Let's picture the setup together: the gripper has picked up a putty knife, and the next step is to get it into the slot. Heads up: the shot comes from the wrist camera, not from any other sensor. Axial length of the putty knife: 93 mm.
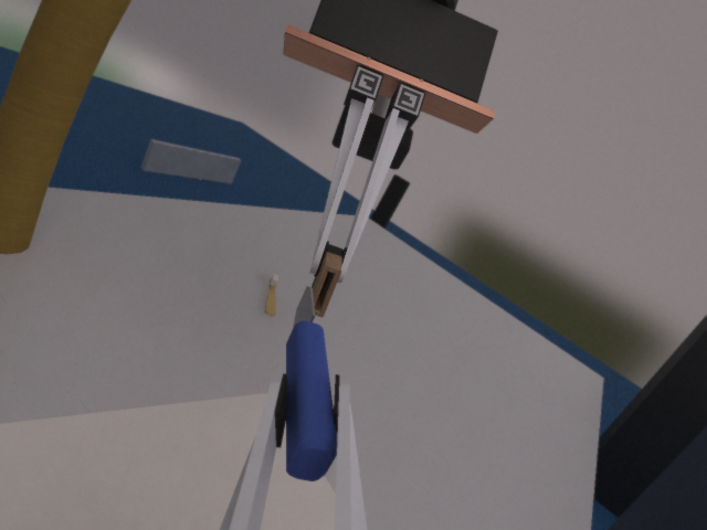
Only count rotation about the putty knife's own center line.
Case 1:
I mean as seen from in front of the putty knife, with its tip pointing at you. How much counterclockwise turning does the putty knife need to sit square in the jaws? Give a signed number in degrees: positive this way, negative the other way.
-22
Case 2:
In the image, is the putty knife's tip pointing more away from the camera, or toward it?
Away
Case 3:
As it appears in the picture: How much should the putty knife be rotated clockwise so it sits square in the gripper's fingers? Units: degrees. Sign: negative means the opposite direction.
-22
